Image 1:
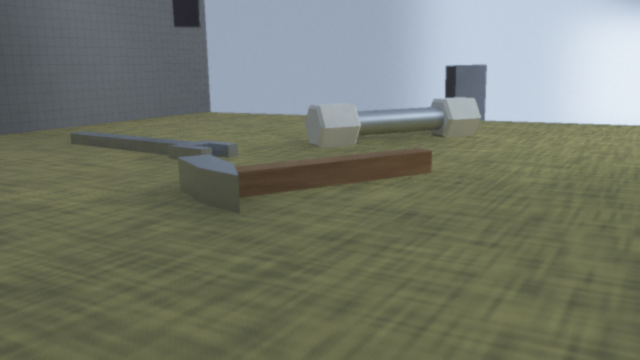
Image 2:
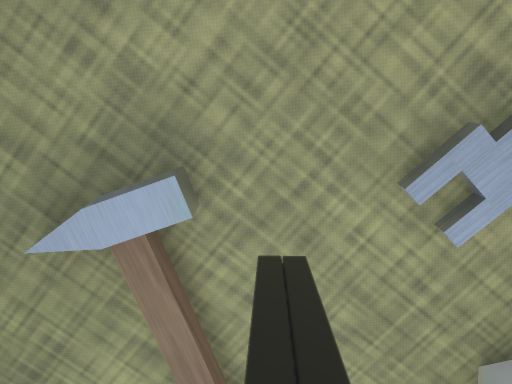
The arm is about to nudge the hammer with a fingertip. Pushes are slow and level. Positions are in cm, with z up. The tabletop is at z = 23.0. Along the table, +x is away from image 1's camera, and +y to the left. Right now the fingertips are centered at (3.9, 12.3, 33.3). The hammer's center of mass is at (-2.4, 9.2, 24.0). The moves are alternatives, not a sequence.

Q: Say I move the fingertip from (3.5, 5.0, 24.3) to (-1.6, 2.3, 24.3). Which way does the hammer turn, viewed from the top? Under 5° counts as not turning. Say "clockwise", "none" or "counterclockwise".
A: clockwise

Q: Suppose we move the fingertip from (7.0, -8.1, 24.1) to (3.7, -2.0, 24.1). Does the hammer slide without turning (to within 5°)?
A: Yes

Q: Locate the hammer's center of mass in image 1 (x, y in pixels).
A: (225, 178)

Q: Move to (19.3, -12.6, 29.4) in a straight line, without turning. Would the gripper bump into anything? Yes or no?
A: No

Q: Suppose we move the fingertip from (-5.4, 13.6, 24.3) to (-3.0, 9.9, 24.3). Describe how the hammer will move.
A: It slides along with almost no turn.

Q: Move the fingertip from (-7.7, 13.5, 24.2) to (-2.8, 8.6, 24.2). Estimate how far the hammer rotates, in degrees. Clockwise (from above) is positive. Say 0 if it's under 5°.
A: -30

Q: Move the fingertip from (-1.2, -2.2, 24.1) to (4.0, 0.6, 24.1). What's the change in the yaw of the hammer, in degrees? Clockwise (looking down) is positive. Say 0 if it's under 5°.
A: -18

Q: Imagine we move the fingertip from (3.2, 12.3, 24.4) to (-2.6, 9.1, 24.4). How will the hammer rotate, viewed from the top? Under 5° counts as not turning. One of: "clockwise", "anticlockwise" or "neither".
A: neither

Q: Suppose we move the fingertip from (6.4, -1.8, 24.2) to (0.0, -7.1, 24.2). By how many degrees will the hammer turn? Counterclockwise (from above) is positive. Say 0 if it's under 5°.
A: -19
